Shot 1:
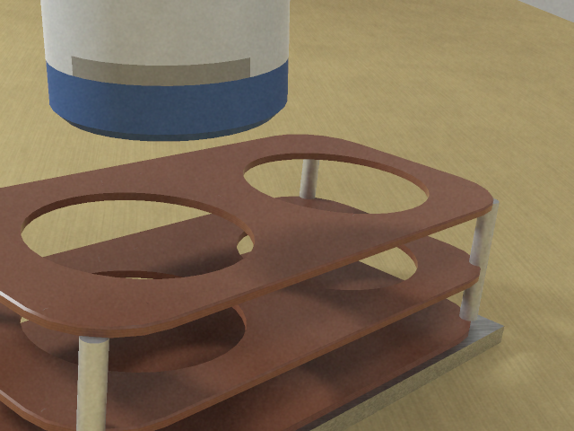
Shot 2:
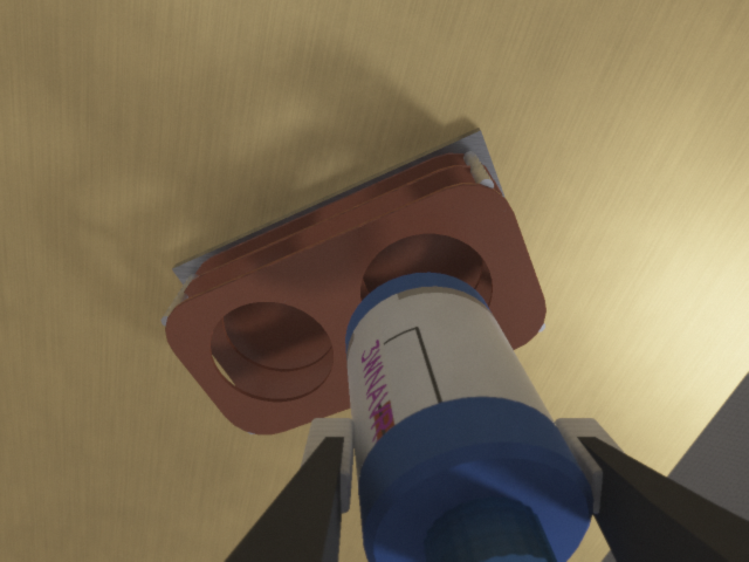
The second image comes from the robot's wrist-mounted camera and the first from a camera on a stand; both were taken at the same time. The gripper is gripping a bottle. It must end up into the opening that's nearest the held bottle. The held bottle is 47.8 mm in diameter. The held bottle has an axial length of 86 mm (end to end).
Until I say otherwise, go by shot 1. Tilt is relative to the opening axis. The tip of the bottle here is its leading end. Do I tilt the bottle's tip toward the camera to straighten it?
Yes.
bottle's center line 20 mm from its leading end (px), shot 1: [167, 7]
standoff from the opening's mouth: 0.0273 m

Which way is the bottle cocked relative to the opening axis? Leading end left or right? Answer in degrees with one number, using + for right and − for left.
5

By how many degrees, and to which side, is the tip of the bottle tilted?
5° to the right
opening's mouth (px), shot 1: [140, 231]
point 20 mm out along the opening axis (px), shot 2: [431, 324]

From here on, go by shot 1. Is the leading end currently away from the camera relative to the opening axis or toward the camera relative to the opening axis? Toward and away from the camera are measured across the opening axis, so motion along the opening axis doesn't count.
away

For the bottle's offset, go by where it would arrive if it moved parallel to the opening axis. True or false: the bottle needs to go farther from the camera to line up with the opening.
False
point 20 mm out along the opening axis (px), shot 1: [144, 140]
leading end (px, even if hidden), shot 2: [418, 335]
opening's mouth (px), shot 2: [426, 294]
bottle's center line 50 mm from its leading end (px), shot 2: [454, 450]
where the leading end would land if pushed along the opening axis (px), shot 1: [162, 230]
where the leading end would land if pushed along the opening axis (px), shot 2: [413, 293]

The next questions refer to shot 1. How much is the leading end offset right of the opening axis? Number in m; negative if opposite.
0.0048
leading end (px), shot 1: [170, 106]

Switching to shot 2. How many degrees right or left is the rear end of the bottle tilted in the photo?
6° right.

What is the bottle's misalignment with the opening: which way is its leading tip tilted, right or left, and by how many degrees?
Left, 6 degrees
